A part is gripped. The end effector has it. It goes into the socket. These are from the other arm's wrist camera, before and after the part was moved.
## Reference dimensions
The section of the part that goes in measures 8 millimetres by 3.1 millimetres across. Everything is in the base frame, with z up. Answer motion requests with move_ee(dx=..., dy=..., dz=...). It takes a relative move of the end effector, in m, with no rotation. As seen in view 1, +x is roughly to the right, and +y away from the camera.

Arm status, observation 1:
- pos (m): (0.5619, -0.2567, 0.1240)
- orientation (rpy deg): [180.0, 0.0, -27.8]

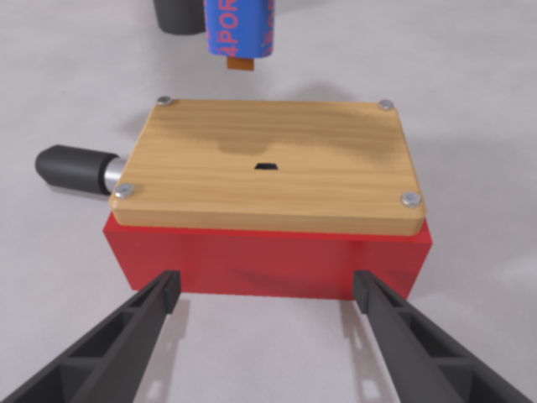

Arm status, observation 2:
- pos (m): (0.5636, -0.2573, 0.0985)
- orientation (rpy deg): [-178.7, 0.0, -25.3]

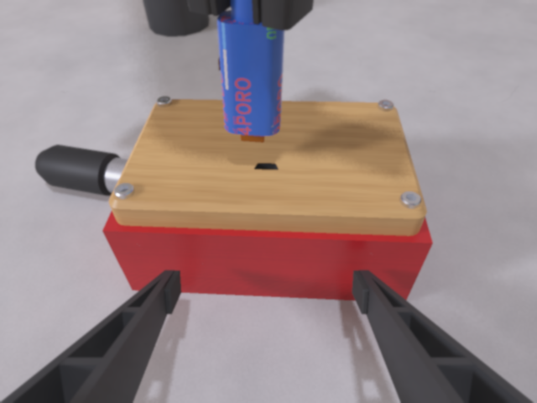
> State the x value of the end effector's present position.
0.5636 m
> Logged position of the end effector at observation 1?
(0.5619, -0.2567, 0.1240)
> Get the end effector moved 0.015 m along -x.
move_ee(dx=-0.0150, dy=0.0000, dz=0.0000)
